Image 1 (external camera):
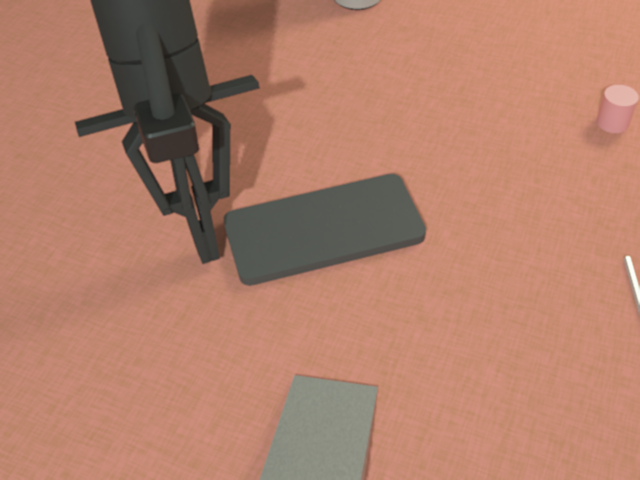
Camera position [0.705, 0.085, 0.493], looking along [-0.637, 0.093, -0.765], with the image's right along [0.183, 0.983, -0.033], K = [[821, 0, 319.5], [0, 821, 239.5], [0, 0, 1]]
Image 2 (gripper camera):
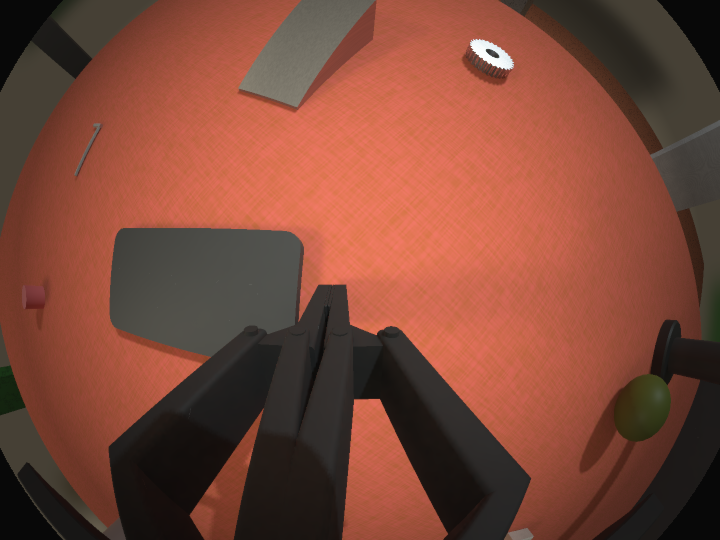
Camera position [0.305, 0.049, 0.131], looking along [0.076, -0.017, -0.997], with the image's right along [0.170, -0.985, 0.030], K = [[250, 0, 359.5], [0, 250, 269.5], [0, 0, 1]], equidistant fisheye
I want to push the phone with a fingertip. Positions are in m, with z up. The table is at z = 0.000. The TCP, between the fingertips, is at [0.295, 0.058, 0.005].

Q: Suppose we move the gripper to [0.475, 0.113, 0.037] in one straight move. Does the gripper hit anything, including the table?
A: No

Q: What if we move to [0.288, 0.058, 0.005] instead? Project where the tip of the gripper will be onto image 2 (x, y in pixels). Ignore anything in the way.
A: [330, 319]

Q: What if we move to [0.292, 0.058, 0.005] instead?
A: [331, 310]
